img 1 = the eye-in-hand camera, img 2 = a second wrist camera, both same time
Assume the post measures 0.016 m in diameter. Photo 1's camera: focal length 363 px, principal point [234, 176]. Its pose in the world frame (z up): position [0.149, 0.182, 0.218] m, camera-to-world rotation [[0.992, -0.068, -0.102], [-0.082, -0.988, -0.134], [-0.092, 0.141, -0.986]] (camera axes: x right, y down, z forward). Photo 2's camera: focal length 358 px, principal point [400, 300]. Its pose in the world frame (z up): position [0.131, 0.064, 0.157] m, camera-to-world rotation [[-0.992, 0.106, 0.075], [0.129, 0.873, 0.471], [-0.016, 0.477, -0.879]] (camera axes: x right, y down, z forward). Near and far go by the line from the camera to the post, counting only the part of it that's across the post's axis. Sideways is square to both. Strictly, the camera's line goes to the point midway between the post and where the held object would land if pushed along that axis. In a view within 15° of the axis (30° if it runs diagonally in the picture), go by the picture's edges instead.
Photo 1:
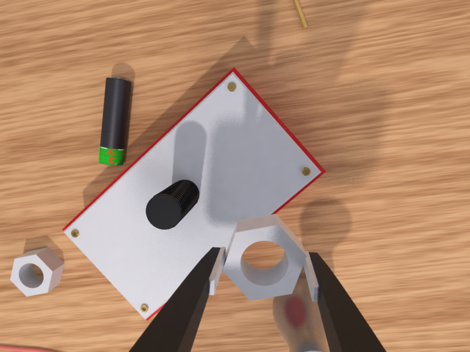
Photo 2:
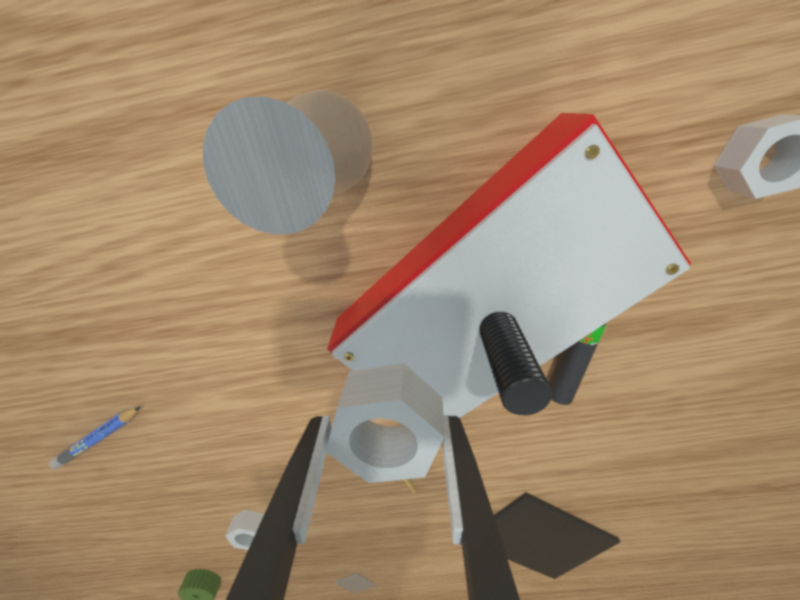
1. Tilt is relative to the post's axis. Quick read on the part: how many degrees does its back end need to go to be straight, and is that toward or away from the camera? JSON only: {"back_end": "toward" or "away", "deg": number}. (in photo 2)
{"back_end": "away", "deg": 2}
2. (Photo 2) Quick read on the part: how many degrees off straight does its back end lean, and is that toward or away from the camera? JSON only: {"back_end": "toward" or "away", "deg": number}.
{"back_end": "toward", "deg": 2}
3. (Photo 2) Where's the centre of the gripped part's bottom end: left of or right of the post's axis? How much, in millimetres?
Left, 39.5 mm
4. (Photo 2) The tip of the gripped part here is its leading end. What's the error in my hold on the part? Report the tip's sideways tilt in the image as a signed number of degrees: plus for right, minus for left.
3°
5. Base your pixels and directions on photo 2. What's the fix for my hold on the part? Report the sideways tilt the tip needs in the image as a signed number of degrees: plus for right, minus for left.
-3°
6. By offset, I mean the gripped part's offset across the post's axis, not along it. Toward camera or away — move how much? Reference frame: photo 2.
17.6 mm away from the camera.
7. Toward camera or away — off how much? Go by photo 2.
17.6 mm toward the camera.
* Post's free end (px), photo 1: [163, 212]
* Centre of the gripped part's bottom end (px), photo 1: [262, 248]
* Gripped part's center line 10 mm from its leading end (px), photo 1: [263, 259]
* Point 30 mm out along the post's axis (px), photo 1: [137, 233]
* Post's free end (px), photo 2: [527, 398]
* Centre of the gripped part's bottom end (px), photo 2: [388, 404]
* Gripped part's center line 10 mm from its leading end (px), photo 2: [384, 432]
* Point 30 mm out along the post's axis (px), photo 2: [565, 489]
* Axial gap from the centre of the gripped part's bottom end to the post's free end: 11.5 mm
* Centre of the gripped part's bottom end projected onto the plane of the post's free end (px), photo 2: [390, 376]
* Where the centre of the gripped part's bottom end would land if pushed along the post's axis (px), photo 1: [263, 239]
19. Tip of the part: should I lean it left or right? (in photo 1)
Right.
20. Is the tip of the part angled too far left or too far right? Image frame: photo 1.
Too far left
